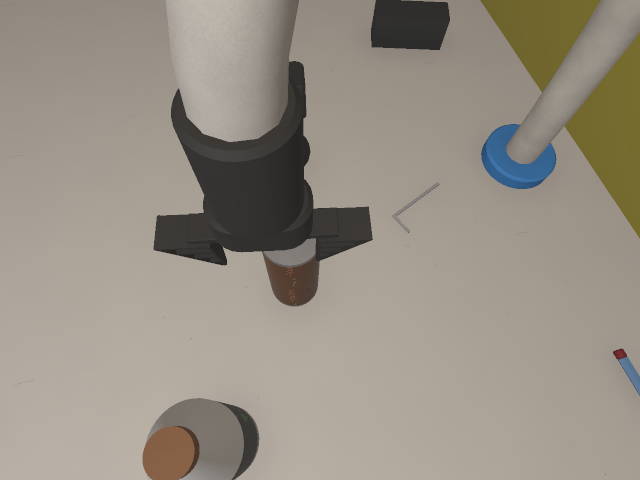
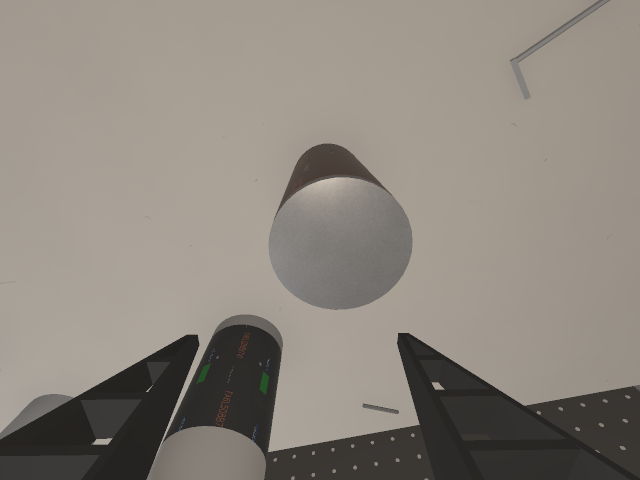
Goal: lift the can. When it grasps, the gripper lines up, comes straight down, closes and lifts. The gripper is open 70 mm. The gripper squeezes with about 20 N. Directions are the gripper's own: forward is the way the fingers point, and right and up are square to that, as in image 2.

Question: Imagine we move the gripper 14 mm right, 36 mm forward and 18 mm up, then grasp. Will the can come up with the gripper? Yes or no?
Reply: Yes

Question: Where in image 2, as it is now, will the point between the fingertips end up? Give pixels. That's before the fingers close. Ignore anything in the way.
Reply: [333, 250]
